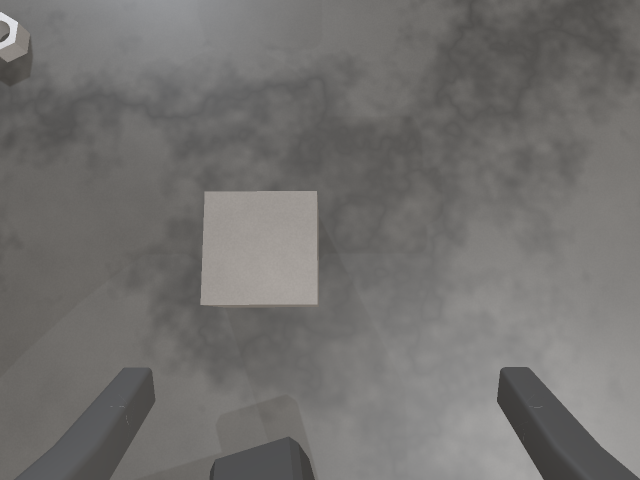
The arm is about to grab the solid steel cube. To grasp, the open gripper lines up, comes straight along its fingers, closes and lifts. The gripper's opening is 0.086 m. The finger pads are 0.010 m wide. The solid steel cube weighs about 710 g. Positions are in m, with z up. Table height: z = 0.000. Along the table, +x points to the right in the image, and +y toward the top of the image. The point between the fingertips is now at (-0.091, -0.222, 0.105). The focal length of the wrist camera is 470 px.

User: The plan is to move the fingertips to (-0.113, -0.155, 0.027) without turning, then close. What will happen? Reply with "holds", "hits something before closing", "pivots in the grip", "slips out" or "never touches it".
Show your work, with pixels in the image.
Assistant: Open fingertips: (177, 202) and (373, 201)
Their height above the table: 0.027 m
Way in: clear.
The fingers overlap it by 0.022 m from their tips.
Width at the pads: 0.044 m
Once gripped, the pads press on it head-on.
Weight: about 710 g
Center of mass: (266, 254)
The pads can hold that.
Answer: holds
